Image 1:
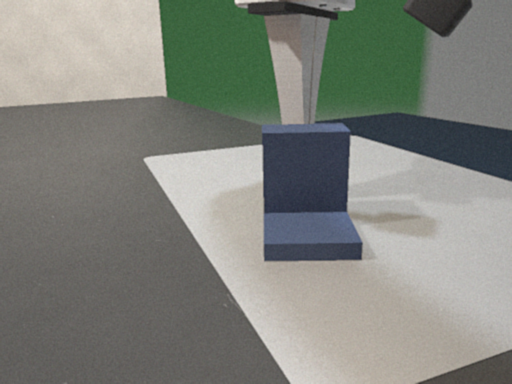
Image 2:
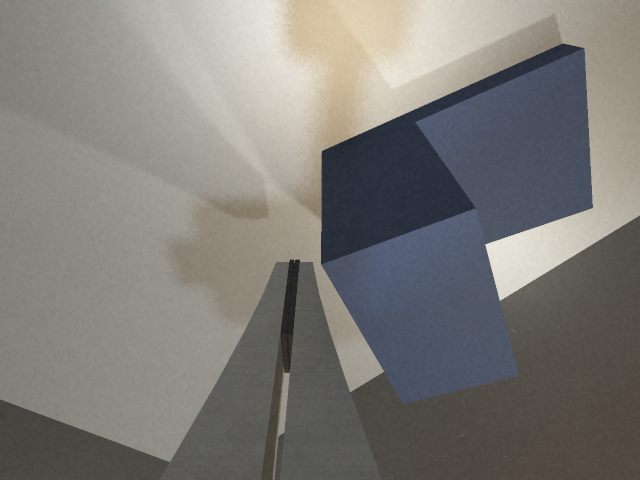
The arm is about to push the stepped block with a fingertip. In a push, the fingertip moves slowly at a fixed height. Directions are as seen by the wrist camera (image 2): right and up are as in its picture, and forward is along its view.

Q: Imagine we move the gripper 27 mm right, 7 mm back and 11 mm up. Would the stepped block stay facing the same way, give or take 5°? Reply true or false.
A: true
